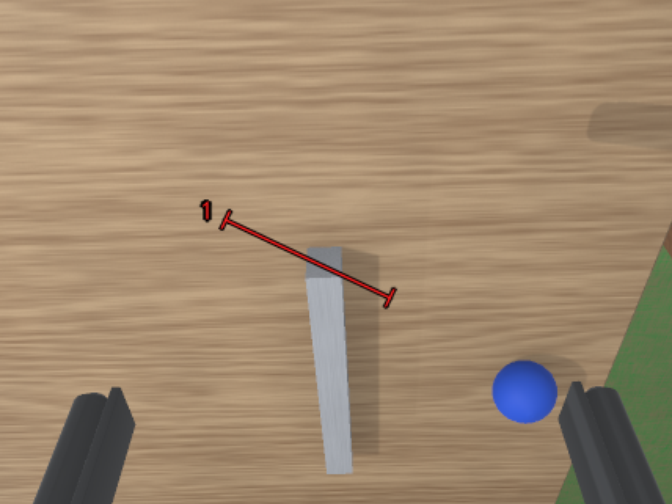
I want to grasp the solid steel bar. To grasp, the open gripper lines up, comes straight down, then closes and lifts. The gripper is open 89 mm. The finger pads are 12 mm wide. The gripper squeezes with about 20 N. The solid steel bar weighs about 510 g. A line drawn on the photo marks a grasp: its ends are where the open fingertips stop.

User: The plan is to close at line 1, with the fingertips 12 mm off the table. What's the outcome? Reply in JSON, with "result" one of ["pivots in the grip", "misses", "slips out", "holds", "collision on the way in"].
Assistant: {"result": "slips out"}
